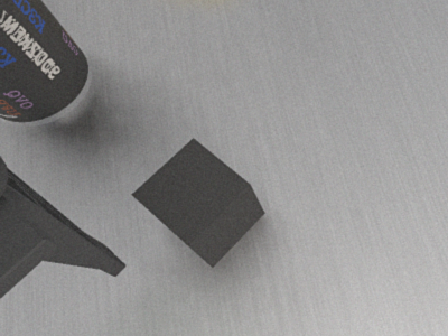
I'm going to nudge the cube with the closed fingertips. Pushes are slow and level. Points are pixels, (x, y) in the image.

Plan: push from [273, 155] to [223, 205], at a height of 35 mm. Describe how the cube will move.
It slides, and turns clockwise by about 15° (seen from above).
